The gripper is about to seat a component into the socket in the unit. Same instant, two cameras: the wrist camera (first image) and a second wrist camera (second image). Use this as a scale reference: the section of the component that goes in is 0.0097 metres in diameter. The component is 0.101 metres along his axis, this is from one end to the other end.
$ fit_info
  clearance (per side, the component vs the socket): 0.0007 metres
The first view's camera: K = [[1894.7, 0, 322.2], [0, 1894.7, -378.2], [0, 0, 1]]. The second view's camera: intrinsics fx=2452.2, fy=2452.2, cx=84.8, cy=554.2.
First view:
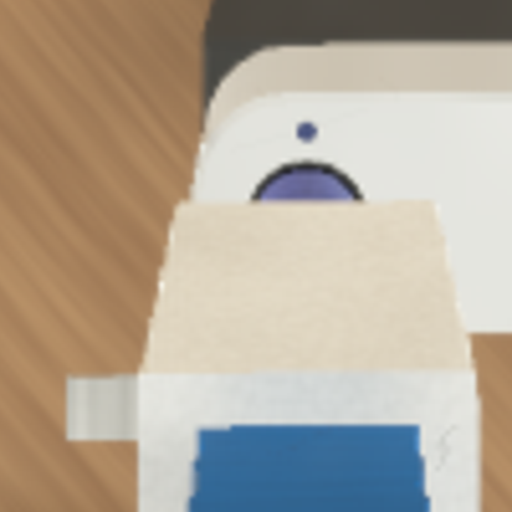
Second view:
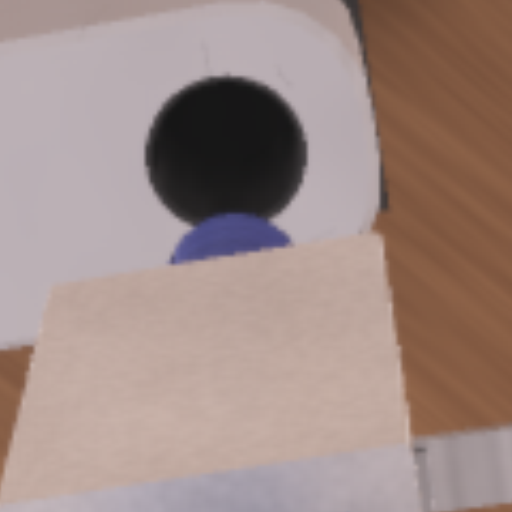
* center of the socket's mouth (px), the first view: (307, 221)
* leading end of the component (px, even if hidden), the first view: (306, 222)
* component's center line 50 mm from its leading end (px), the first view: (308, 471)
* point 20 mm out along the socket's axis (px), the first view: (305, 295)
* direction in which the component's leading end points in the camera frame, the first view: [-0.01, 0.00, 1.00]
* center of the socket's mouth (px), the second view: (226, 155)
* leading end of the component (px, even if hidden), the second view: (235, 277)
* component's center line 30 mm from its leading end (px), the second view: (230, 439)
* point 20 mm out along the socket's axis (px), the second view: (225, 234)
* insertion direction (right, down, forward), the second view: [0.06, -0.41, 0.91]
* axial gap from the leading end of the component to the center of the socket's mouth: 1.5 cm
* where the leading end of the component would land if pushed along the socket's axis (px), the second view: (235, 216)
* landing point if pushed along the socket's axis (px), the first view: (307, 172)

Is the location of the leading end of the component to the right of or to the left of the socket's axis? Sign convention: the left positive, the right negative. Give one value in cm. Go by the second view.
-0.1

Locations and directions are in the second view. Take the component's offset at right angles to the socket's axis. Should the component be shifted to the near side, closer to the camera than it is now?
Yes

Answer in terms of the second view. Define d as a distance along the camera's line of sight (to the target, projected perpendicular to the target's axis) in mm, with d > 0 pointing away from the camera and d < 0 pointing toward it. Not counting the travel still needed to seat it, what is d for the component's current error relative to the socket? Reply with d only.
5
